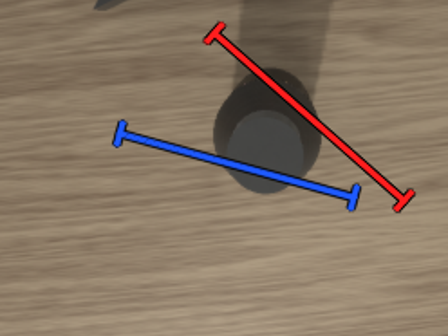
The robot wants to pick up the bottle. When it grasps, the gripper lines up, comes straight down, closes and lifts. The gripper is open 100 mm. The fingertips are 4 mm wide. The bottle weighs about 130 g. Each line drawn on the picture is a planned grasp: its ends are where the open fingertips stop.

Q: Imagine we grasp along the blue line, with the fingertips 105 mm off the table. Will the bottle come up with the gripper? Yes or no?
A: No
